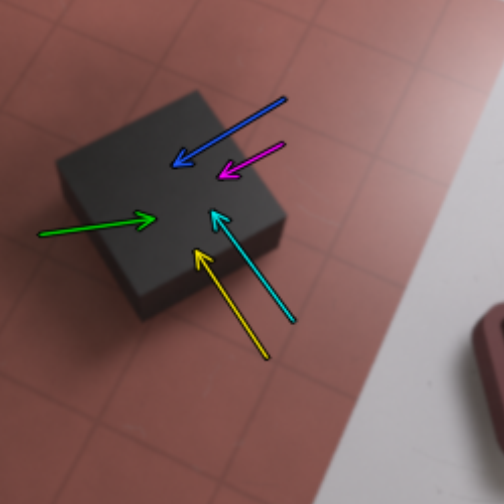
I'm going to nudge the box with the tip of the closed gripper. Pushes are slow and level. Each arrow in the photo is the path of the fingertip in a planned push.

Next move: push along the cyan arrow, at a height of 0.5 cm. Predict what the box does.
It slides, and turns counterclockwise by about 20° (seen from above).
